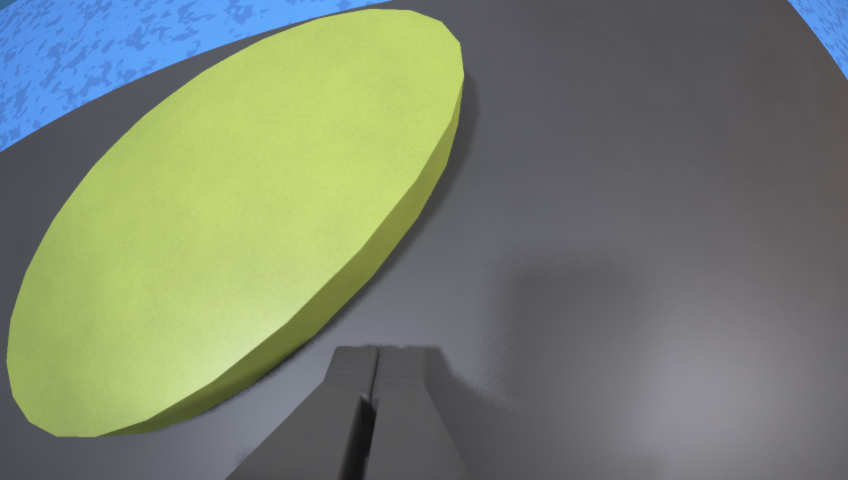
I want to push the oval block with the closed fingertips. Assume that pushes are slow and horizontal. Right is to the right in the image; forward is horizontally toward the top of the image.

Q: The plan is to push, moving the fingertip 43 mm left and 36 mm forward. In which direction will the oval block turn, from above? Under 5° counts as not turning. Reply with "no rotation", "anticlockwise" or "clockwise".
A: no rotation

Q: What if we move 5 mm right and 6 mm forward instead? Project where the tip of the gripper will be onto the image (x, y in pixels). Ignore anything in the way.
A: [400, 353]
